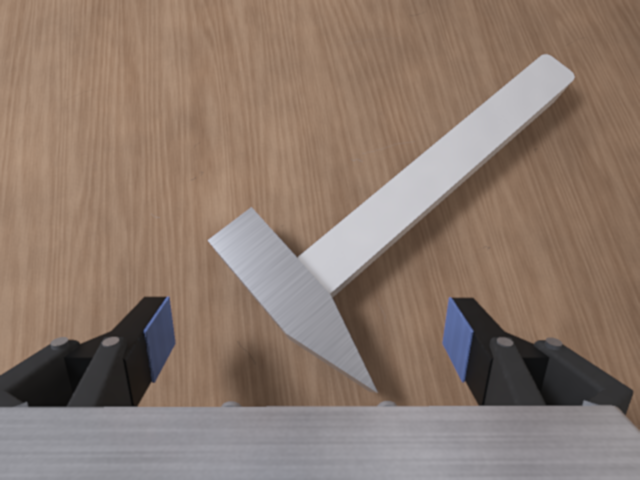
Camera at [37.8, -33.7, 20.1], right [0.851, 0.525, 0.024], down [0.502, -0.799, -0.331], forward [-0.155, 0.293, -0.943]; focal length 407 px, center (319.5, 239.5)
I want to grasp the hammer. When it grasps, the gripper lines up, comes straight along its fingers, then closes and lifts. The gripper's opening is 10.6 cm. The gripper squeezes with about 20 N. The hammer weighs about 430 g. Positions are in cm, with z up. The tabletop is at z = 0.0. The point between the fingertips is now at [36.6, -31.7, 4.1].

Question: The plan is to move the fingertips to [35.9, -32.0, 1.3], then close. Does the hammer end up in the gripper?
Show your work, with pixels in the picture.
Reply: Open fingertips: [177, 326] and [410, 327]
Their height above the table: 1.3 cm
Way in: clear.
The fingers overlap it by 2.5 cm from their tips.
Width at the pads: 3.8 cm
Once gripped, the pads press on it about 10° from head-on.
Weight: about 430 g
Center of mass: [306, 276]
The pads can hold that.
Answer: Yes

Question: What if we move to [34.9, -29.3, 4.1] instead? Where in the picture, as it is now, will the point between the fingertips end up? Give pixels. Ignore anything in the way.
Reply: [307, 249]

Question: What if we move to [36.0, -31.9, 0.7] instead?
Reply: [298, 327]

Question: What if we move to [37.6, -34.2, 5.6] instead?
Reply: [296, 395]
